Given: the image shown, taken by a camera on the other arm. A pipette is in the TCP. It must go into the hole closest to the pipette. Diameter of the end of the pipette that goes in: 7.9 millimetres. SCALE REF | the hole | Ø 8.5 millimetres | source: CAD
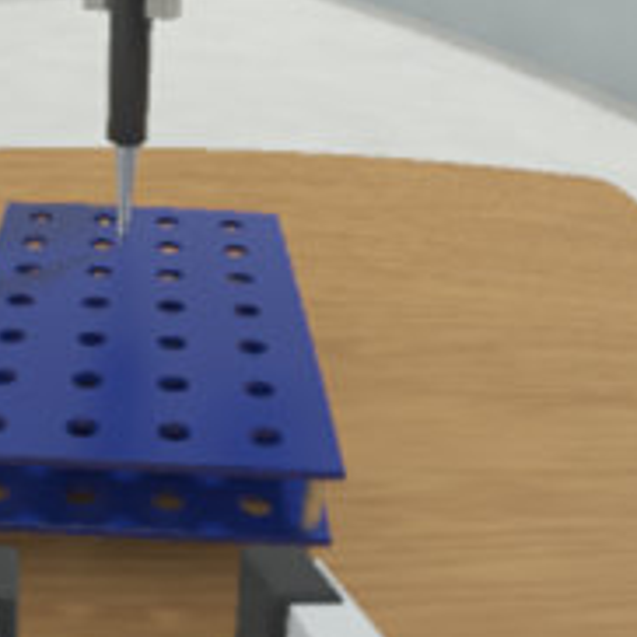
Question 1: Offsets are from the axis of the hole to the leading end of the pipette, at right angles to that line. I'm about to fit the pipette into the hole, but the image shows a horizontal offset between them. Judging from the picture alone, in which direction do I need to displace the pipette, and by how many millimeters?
Left, 7 mm.

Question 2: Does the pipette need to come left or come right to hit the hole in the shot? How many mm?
Left, 7 mm
